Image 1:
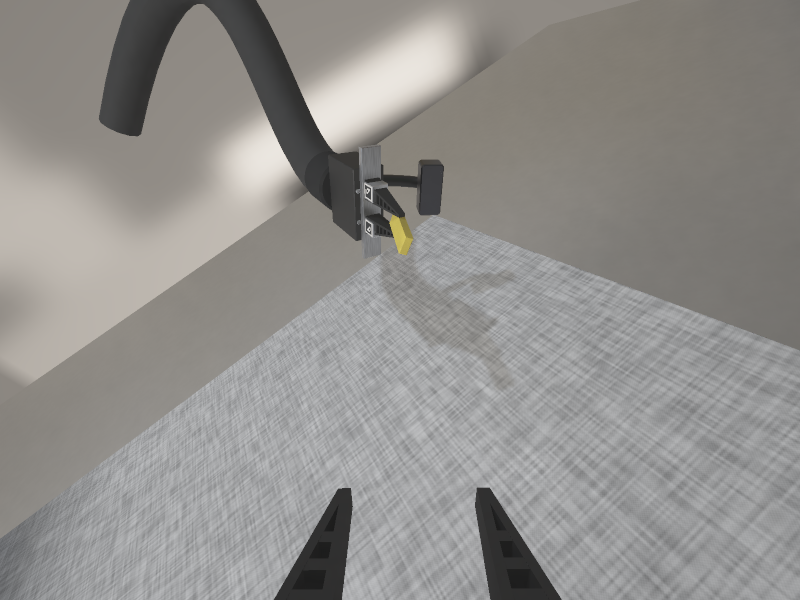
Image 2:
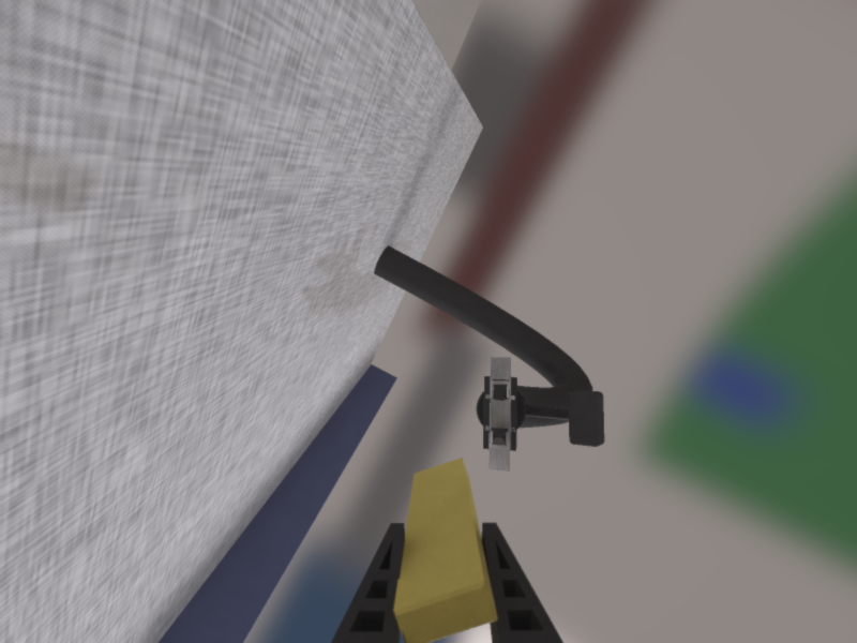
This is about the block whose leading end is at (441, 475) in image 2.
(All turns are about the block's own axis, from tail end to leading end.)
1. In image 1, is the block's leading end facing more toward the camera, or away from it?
Toward
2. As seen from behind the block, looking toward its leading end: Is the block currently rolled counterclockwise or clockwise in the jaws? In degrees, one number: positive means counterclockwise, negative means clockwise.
18
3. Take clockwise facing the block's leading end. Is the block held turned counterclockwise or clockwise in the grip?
Clockwise
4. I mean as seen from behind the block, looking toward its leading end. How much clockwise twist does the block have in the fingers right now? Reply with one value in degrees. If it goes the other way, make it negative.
-18
